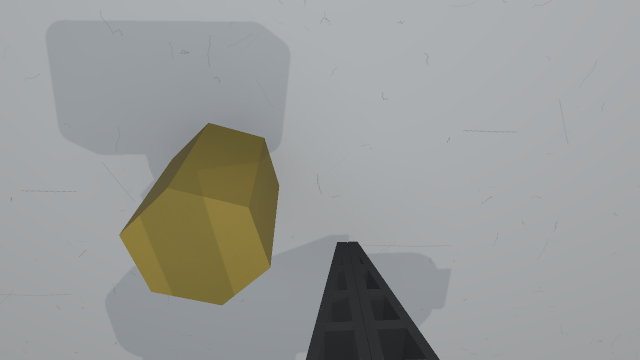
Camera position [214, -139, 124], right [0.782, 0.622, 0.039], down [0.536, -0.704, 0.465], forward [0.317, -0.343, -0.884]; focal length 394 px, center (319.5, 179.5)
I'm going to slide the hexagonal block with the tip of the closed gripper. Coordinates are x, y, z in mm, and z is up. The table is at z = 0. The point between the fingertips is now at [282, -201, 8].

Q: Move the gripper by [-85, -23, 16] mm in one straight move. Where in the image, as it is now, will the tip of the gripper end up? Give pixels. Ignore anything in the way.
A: [75, 193]

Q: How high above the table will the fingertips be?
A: 24 mm

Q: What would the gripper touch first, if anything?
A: The hexagonal block

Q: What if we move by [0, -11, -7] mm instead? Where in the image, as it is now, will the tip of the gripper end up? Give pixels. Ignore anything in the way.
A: [327, 259]
